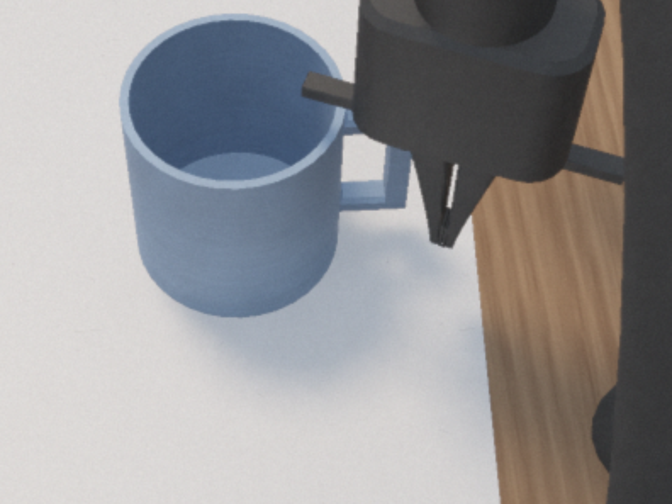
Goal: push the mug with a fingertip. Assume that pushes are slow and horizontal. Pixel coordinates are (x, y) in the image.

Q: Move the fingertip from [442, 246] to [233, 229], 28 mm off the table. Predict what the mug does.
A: It slides, and turns clockwise by about 25° (seen from above).
